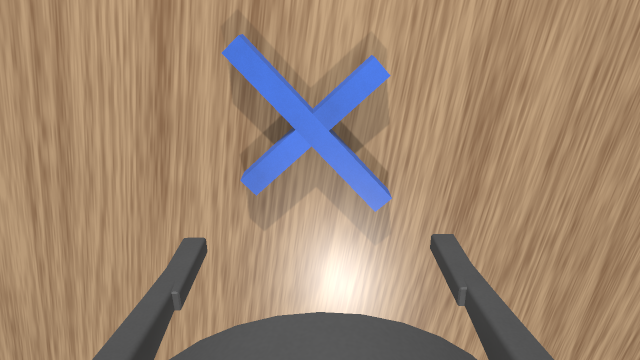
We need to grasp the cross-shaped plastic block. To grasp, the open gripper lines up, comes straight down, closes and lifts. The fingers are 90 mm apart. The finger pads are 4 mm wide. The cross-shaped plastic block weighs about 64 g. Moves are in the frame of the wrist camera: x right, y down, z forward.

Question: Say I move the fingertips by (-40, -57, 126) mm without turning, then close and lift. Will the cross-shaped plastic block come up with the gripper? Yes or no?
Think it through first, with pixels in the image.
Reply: Open fingertips: (197, 135) and (326, 133)
Their height above the table: 9 mm
Way in: a finger hits the cross-shaped plastic block at (329, 131).
Answer: No

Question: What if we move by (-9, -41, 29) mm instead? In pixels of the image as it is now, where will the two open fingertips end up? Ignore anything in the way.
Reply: (203, 149) and (394, 146)

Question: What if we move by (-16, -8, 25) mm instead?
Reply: (187, 219) and (382, 216)

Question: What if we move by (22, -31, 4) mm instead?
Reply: (263, 168) and (480, 165)

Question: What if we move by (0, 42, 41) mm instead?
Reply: (228, 316) and (408, 313)

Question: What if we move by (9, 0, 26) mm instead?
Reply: (240, 236) and (434, 233)

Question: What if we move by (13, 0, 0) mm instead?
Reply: (239, 244) and (463, 240)

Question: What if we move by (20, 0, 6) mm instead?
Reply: (258, 242) and (474, 239)

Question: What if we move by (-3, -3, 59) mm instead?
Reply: (229, 223) and (395, 220)
